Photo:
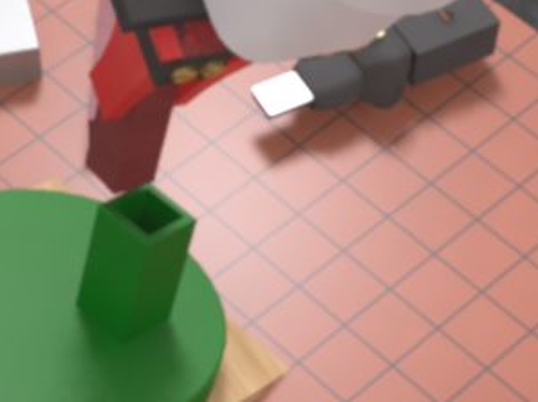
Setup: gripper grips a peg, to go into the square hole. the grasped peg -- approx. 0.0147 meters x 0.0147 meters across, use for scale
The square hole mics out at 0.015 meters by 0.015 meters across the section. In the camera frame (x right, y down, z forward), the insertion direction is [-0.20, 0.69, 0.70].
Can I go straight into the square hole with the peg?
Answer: Not yet. Roll the peg 9° counterclockwise, as seen from its back end. Shift the peg 11 mm right and 9 mm to the near side. Then slide it straight in.

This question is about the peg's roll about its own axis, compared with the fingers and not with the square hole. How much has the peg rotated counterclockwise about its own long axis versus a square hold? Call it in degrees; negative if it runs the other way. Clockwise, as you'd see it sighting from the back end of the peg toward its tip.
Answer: 7
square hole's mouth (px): (148, 211)
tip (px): (119, 173)
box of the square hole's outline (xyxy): [111, 187, 184, 235]
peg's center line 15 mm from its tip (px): (128, 133)
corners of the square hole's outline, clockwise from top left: (111, 206), (147, 187), (184, 216), (148, 235)
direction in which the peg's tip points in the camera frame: [-0.20, 0.69, 0.70]
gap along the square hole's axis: 4 mm
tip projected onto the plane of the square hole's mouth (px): (116, 184)
